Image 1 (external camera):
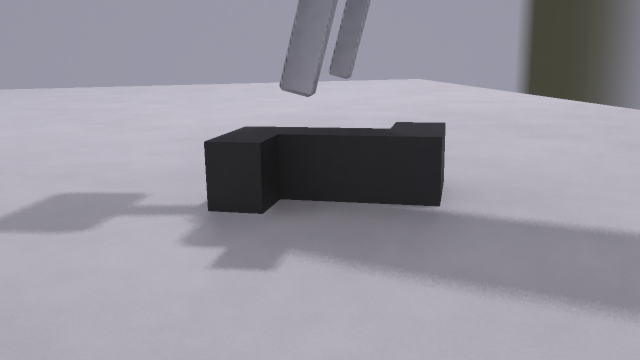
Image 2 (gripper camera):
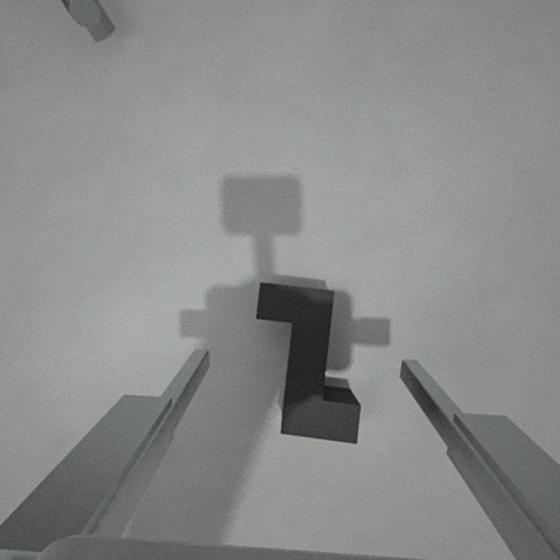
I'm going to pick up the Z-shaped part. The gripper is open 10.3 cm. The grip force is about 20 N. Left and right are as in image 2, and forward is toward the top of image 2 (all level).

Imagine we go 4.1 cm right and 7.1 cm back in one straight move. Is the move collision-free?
Yes.
